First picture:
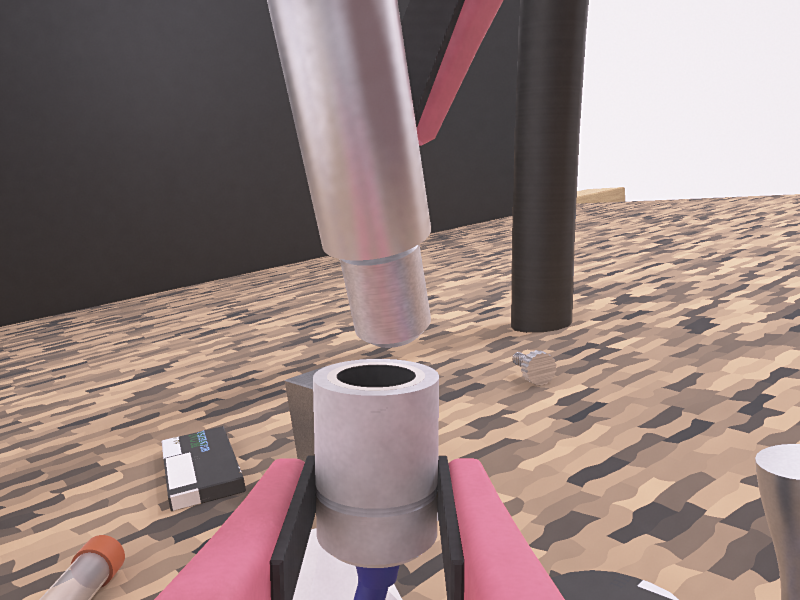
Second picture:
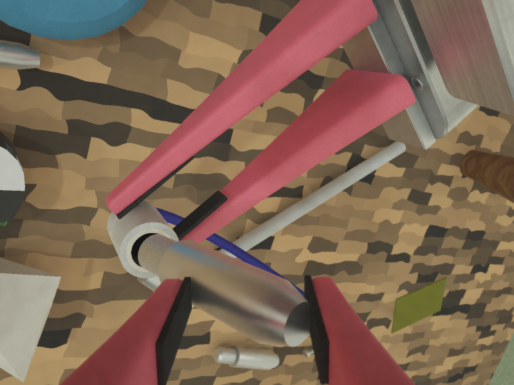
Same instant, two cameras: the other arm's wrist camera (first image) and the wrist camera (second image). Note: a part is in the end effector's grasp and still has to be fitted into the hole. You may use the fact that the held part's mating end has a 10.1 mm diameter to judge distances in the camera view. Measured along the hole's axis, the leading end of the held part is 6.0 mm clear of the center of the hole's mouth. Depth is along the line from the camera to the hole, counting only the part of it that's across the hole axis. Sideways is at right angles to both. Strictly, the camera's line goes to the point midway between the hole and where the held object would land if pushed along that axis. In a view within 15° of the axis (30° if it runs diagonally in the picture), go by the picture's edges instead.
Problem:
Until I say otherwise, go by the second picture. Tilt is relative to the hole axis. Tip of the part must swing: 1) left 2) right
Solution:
2

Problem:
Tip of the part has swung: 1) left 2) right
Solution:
1

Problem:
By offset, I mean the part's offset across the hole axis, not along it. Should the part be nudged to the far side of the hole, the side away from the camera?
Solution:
Yes
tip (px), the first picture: (394, 333)
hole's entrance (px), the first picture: (376, 375)
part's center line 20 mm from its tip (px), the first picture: (368, 190)
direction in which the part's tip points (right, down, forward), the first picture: [0.15, 0.88, 0.46]
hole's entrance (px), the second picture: (150, 250)
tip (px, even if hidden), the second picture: (151, 251)
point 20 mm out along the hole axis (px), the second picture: (168, 281)
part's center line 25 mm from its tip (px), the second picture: (209, 279)
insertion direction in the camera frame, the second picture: [-0.43, -0.27, 0.86]
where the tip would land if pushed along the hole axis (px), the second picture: (146, 242)
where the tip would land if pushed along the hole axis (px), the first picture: (394, 377)

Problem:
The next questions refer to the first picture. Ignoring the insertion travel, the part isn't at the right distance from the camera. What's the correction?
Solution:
Move it farther from the camera.

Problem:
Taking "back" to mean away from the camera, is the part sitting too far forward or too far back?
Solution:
too far forward
